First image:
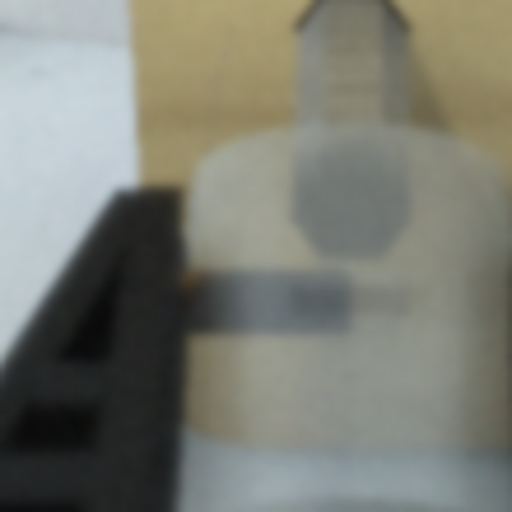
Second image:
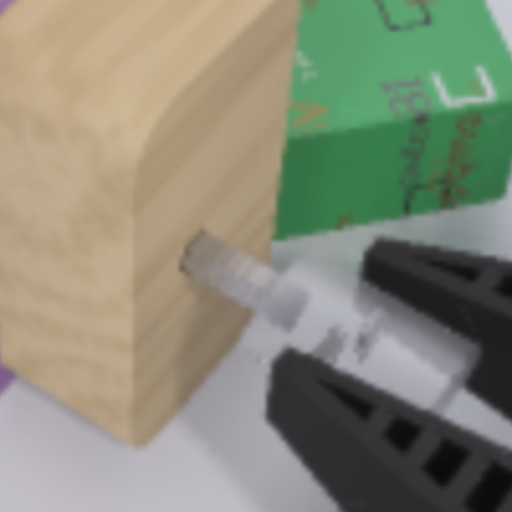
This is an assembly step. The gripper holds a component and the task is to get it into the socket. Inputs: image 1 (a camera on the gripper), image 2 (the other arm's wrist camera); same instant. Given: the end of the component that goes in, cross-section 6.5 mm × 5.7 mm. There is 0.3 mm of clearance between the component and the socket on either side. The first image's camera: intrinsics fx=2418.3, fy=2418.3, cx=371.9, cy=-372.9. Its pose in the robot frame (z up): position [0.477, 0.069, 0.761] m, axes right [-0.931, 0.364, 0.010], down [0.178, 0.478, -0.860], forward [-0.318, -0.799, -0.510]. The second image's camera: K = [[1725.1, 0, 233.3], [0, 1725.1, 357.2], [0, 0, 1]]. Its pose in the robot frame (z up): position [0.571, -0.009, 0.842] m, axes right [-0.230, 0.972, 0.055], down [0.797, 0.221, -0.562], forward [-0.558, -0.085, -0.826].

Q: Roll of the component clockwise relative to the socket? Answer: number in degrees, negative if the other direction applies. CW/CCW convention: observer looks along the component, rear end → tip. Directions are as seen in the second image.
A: 0.0
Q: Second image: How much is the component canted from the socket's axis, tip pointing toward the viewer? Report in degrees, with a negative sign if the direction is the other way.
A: 0.0
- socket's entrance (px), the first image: (352, 28)
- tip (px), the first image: (352, 30)
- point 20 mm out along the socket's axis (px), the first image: (350, 274)
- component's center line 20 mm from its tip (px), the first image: (350, 276)
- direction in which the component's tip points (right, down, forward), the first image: [0.00, -0.51, 0.86]
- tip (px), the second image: (195, 251)
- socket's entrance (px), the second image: (194, 250)
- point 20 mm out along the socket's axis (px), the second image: (323, 326)
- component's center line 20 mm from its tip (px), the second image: (324, 327)
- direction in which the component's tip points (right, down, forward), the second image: [-0.82, -0.49, 0.28]
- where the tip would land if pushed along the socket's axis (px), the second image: (194, 250)
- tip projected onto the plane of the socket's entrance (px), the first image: (352, 28)
